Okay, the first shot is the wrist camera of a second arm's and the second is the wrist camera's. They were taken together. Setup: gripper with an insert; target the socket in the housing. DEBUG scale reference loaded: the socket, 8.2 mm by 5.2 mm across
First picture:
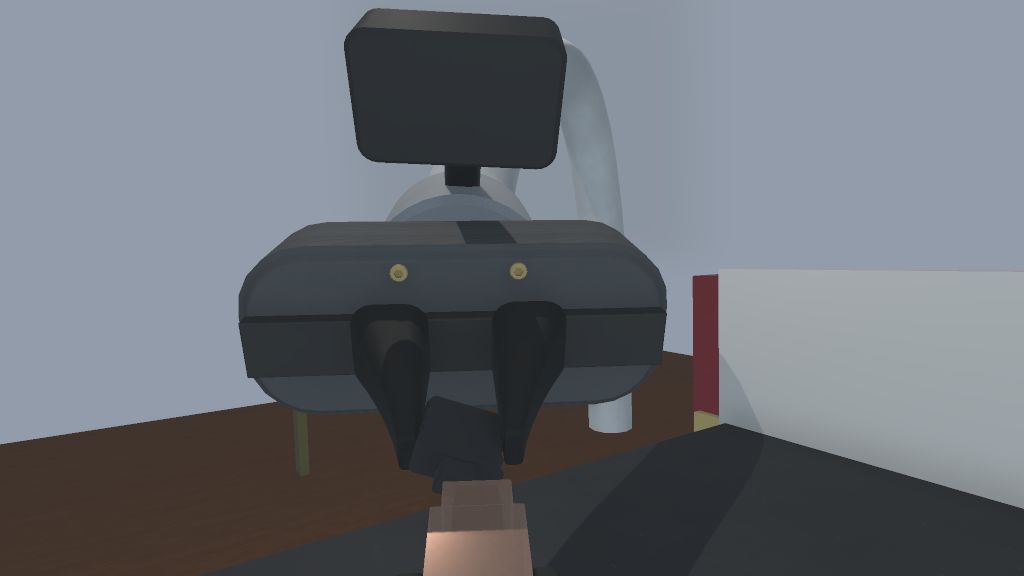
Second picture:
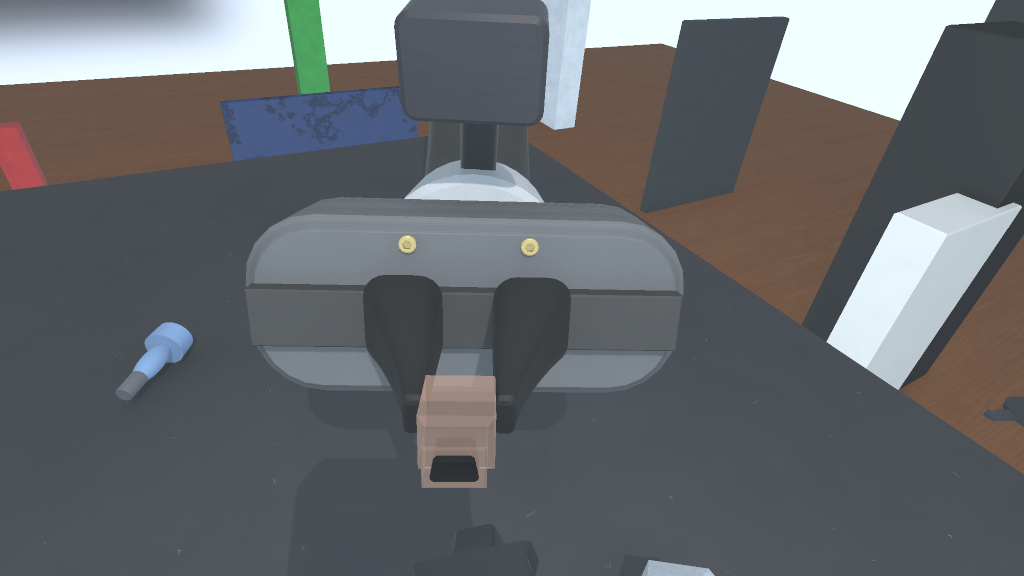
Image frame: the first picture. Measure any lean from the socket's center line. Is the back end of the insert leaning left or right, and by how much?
Right, 3°

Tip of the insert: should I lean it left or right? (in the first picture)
Right.

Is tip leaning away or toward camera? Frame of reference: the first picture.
toward

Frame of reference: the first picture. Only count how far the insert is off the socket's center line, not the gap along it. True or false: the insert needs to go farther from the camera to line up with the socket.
False

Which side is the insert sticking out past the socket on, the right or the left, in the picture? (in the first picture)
left

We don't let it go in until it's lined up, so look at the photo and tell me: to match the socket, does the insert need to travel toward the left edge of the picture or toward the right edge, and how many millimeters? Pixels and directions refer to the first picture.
Toward the right edge, 4.0 mm
